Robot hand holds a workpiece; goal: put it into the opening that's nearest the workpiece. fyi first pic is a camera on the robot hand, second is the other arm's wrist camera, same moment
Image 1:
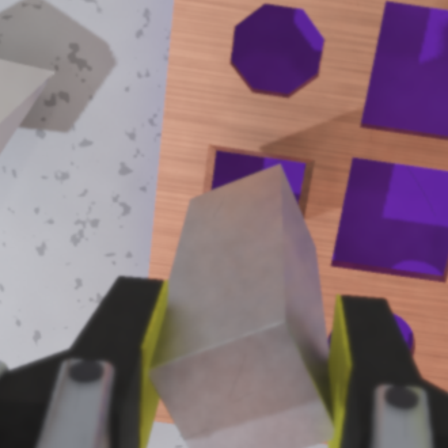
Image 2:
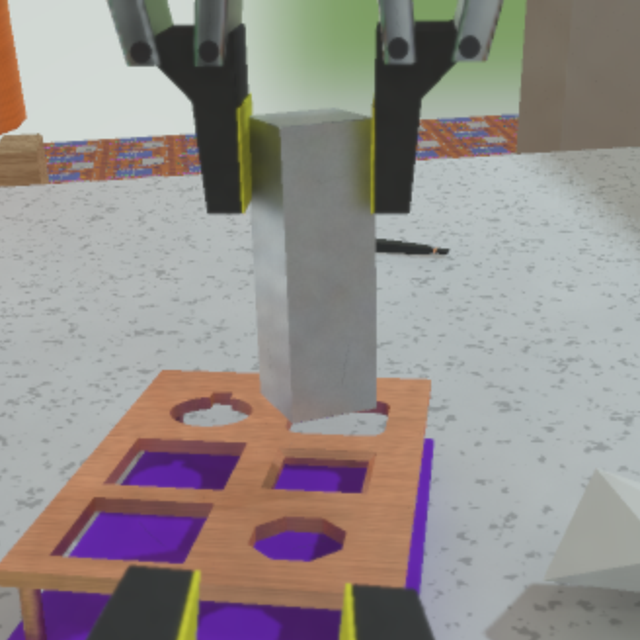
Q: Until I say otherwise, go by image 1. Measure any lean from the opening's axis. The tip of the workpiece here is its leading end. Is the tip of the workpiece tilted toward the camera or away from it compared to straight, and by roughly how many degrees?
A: Away from the camera, 2°

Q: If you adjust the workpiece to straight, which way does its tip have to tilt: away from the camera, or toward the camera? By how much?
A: Toward the camera, 2 degrees

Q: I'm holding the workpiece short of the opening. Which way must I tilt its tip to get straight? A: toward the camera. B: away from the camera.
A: A

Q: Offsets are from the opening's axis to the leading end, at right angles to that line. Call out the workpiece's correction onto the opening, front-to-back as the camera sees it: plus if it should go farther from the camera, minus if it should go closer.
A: +3.4 mm

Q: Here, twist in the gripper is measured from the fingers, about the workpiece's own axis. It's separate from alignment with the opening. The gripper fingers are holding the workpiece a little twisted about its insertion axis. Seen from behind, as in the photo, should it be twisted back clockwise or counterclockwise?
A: Clockwise

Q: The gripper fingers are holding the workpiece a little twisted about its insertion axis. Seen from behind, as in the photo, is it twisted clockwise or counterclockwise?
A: Counterclockwise

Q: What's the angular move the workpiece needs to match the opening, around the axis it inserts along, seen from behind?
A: 31 degrees clockwise
